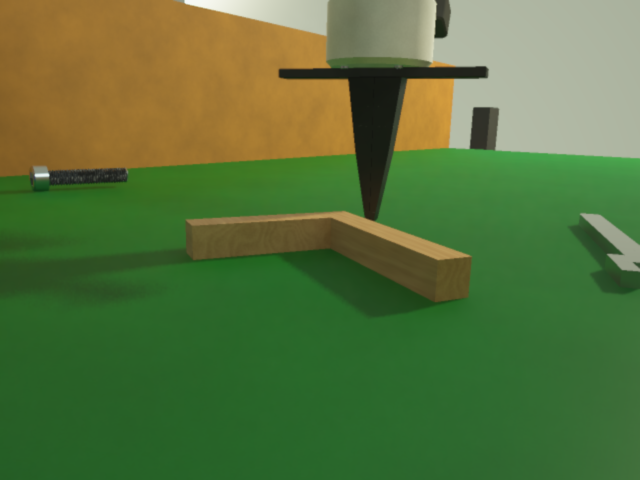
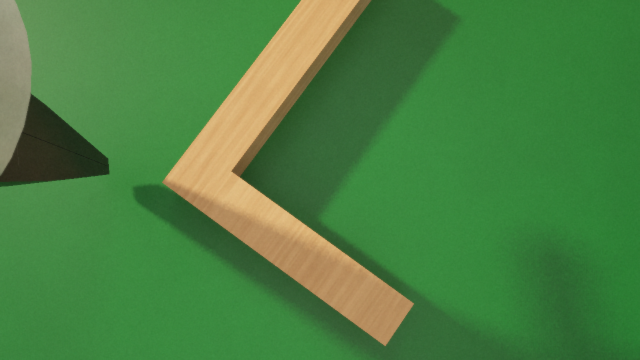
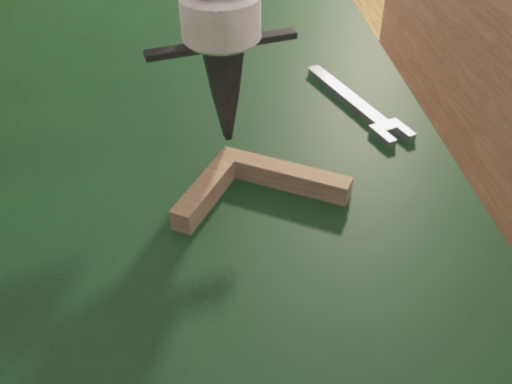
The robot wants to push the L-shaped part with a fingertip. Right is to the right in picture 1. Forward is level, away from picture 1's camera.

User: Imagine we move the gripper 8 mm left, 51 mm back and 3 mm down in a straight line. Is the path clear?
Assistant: No
